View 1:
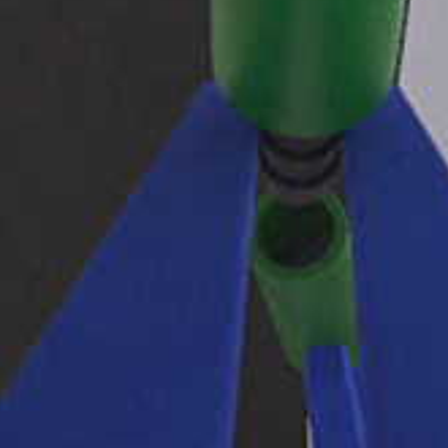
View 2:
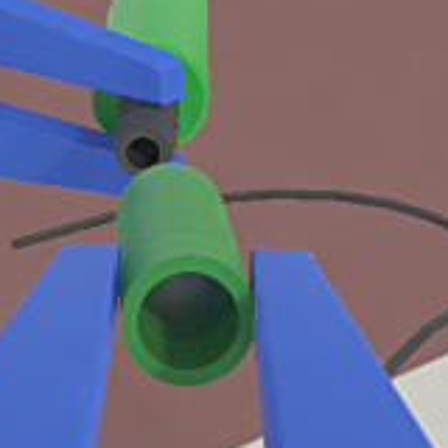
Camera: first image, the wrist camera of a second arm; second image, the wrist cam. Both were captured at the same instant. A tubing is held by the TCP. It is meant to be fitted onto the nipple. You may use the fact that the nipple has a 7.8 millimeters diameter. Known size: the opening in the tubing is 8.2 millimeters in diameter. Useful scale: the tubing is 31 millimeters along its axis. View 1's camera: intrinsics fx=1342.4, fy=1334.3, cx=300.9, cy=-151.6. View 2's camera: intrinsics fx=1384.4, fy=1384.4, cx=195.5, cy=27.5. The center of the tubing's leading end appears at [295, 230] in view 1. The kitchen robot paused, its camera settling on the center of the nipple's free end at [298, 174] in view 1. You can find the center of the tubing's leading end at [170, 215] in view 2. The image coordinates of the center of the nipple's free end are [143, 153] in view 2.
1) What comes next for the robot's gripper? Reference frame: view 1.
Tilt the tubing's rear end 8 degrees left and 4 degrees closer to the camera, pivoting on its leading end. Move the tubing 3.5 mm closer to the camera. Then guide it straight on.
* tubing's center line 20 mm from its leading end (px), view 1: [316, 300]
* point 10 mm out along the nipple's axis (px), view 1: [295, 226]
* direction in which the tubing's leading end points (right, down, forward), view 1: [-0.12, -0.63, -0.77]
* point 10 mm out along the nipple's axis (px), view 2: [139, 187]
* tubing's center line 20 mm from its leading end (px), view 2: [180, 277]
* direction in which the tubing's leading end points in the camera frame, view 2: [-0.07, -0.14, 0.99]
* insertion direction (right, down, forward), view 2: [0.00, -0.28, 0.96]
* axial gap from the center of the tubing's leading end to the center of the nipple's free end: 17.6 mm
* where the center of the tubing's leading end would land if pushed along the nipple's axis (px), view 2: [173, 152]
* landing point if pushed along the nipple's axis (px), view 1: [300, 142]

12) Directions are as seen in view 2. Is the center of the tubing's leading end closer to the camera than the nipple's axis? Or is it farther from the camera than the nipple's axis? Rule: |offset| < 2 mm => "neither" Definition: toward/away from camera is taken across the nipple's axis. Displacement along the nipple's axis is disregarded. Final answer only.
neither
